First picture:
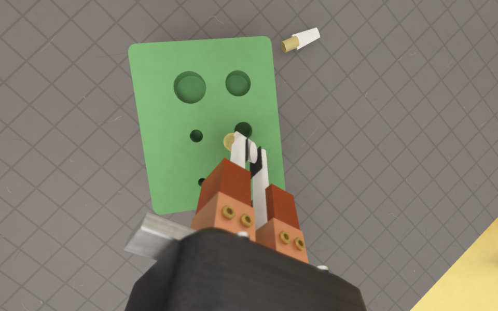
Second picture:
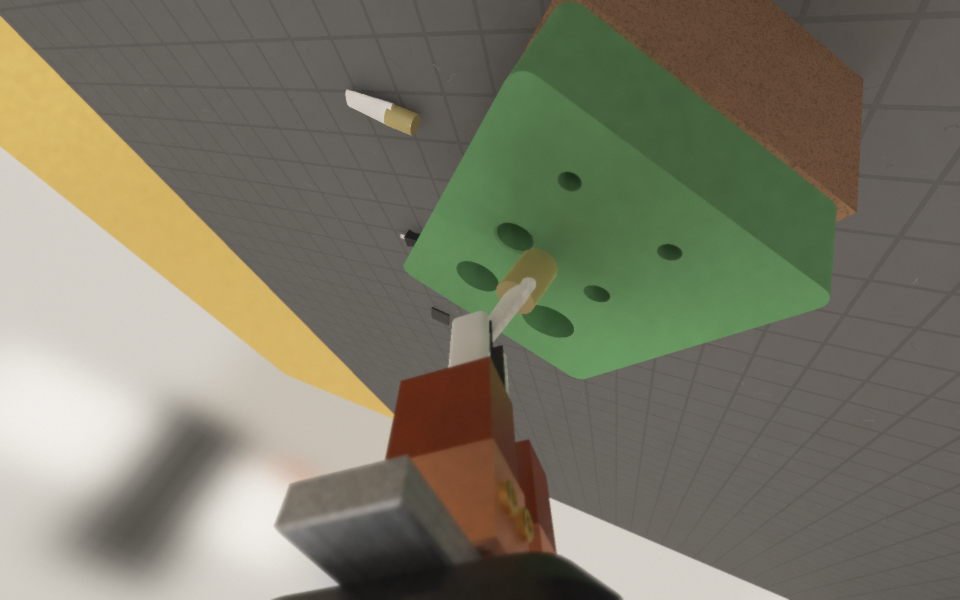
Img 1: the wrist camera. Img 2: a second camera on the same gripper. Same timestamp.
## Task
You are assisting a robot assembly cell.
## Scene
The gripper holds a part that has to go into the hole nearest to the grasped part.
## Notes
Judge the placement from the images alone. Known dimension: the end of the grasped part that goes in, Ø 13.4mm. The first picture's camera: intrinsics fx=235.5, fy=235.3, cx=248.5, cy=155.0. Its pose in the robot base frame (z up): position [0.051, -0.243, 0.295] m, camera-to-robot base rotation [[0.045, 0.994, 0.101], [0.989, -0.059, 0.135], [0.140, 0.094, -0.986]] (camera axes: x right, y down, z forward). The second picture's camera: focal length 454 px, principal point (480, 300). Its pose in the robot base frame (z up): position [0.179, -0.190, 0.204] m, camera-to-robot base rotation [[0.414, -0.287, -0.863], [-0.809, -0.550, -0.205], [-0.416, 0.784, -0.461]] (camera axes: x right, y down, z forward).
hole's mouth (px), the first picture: (243, 130)
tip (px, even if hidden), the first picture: (231, 141)
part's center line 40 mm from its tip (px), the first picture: (249, 150)
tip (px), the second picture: (540, 264)
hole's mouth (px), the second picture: (514, 238)
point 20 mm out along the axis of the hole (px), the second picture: (491, 281)
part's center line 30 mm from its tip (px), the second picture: (496, 322)
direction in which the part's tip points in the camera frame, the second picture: [0.51, -0.63, 0.58]
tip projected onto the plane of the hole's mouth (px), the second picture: (548, 246)
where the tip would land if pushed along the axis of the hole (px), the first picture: (231, 141)

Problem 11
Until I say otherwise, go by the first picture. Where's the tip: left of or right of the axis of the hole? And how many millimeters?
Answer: left, 9.8 mm

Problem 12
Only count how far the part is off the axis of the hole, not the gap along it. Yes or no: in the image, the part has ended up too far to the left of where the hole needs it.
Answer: Yes

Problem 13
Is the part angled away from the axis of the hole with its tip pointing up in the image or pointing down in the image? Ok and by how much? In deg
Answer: up, 6 degrees

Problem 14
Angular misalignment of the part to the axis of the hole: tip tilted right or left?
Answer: left

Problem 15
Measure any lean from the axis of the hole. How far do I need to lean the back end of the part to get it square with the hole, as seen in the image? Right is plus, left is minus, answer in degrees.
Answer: -11°

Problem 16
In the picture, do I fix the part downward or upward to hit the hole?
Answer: Fix it upward in the picture.

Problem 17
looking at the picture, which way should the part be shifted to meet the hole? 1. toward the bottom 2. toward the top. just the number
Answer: 2
